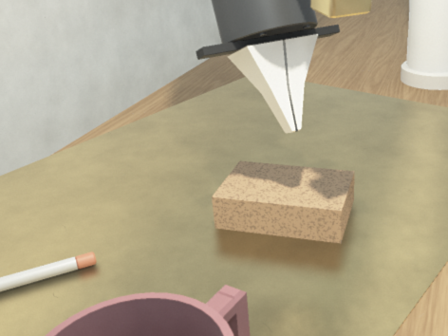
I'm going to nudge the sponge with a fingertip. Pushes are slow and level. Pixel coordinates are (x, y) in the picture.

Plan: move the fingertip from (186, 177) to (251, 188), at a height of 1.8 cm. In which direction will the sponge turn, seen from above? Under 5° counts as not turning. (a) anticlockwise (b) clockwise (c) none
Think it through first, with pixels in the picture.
In the picture, it goes mostly right.
The center of mass is at (286, 198).
The push's line passes through the center of mass.
Pushing right, through the center of mass, slides it with almost no turn.
Answer: c
